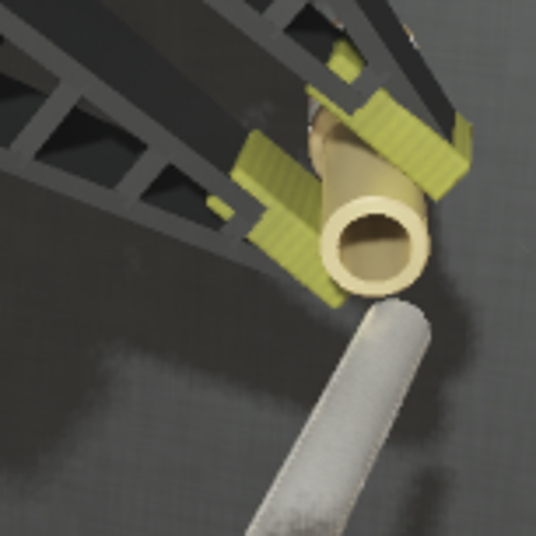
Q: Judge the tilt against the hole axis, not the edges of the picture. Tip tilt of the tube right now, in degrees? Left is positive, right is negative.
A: -14°
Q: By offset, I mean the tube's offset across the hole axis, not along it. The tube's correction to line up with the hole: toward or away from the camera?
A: Toward
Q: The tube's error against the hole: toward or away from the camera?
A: Away
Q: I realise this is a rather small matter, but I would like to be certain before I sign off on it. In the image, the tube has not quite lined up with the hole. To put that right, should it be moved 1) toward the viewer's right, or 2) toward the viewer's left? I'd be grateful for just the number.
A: 2
